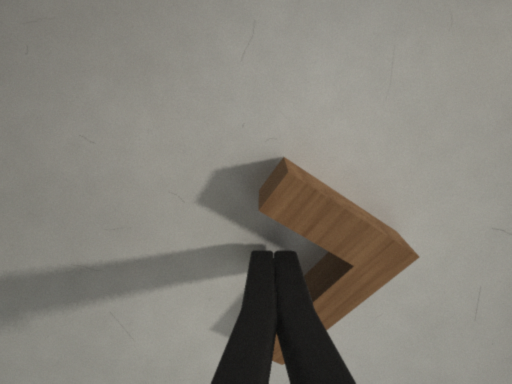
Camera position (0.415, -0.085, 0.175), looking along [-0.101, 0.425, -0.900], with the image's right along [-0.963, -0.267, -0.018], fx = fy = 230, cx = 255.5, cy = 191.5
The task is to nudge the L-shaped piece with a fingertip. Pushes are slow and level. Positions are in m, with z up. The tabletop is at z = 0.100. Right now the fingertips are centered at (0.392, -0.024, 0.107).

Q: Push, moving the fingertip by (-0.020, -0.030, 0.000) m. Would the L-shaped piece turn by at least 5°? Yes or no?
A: Yes

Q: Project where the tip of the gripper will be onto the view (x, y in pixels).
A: (356, 214)

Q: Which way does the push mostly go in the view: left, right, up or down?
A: right

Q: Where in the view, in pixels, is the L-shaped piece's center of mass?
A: (320, 271)

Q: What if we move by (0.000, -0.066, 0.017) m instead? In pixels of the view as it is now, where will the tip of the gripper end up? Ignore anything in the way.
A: (376, 86)
